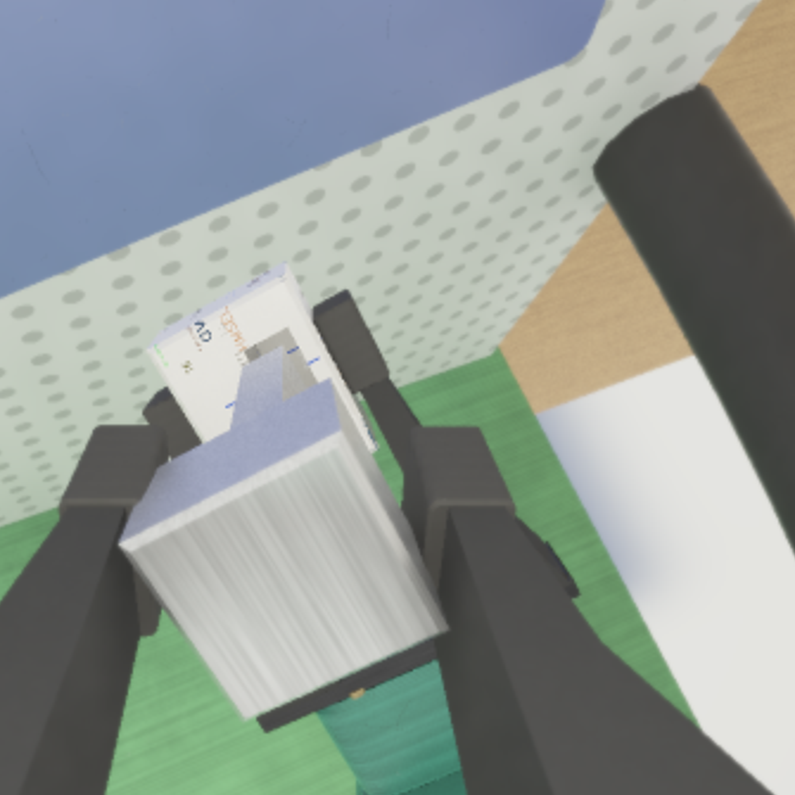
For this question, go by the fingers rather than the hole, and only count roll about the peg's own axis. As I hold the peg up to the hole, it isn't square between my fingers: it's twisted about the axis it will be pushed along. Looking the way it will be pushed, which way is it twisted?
Counterclockwise
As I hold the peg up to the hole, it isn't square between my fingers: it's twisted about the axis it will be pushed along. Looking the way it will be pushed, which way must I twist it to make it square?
Clockwise
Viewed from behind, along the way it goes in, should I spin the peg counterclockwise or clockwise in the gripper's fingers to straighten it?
clockwise
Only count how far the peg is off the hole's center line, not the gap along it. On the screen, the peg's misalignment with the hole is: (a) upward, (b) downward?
(a) upward
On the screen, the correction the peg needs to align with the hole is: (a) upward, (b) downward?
(b) downward
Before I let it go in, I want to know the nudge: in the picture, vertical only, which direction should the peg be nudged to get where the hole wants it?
Down
